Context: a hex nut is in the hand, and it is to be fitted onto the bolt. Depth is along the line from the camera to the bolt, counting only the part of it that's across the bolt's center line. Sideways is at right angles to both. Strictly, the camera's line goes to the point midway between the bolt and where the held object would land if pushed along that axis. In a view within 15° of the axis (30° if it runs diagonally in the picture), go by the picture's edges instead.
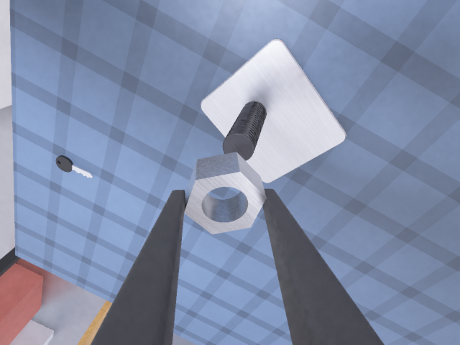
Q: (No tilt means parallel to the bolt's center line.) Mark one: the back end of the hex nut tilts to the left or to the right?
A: right

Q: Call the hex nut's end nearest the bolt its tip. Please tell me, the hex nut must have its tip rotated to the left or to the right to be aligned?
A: To the right.

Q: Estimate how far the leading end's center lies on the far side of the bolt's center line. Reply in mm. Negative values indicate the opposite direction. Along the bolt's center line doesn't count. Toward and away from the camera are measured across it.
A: 0.3
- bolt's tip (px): (237, 148)
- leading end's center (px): (223, 183)
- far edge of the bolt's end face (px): (232, 160)
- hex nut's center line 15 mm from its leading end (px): (224, 202)
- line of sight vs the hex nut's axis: 35°
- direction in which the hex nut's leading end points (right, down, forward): [-0.07, -0.56, 0.83]
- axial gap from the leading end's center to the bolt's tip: 37.2 mm
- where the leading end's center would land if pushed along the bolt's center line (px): (238, 149)
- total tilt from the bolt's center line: 17°
